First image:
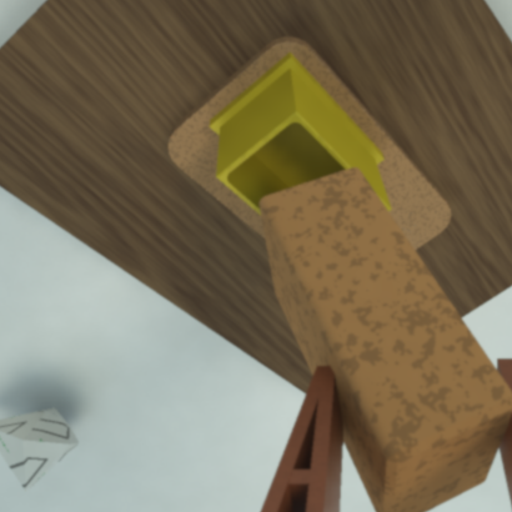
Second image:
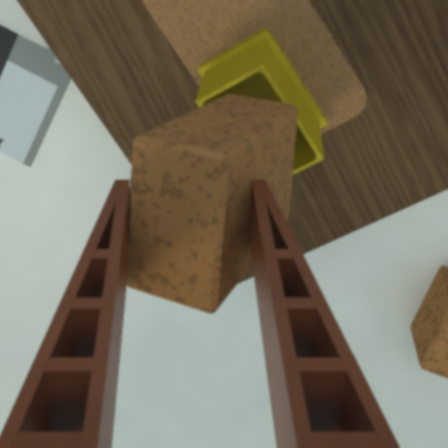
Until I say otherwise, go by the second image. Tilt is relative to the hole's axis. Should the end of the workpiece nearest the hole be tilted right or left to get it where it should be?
left
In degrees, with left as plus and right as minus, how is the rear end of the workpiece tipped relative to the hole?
+17°
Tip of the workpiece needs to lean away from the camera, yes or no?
No
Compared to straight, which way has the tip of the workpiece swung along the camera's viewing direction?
Away from the camera
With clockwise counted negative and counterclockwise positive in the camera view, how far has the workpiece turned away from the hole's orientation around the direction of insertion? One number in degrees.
-34°
